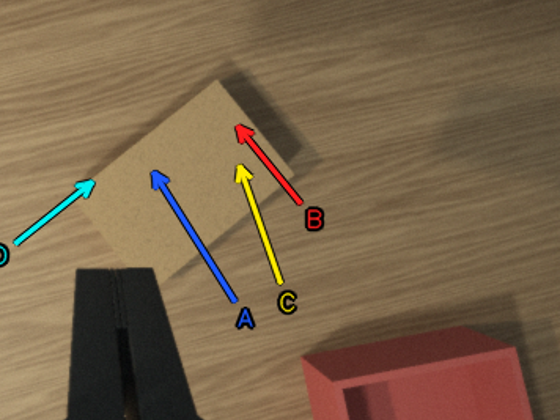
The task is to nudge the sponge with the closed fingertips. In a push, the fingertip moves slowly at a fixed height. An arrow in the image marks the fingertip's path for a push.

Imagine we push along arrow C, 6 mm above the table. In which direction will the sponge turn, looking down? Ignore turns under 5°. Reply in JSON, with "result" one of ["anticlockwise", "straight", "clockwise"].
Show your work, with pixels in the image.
The push goes from (280, 282) to (240, 167).
In the image, it goes mostly up.
The center of mass is at (178, 184).
The push's line passes right of the center of mass.
Pushing up, right of the center of mass, turns it counterclockwise.
Answer: {"result": "anticlockwise"}
